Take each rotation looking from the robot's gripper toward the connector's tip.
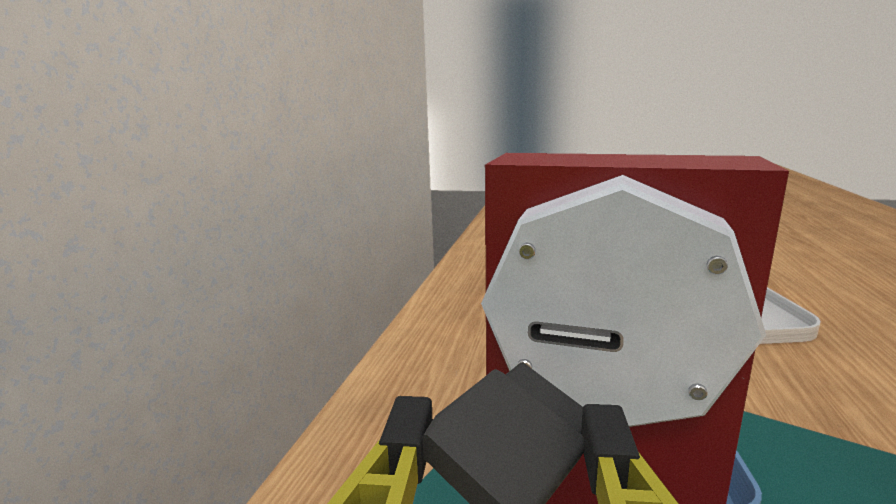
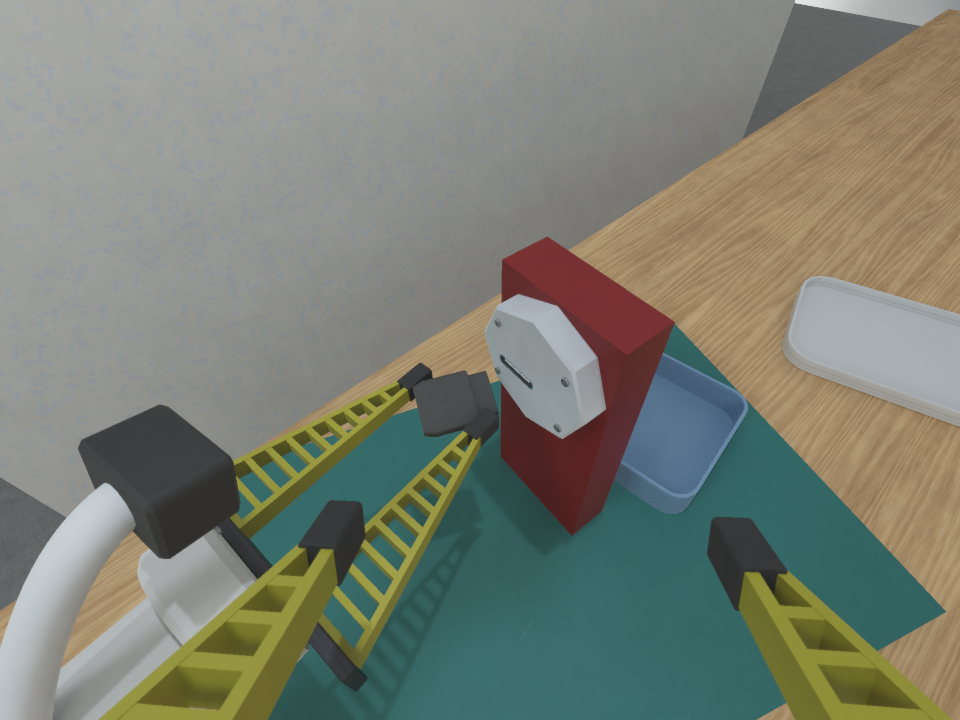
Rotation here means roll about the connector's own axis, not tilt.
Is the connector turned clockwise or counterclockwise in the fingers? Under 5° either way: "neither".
Clockwise
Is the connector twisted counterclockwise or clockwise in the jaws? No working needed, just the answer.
Clockwise
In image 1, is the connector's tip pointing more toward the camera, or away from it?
Away
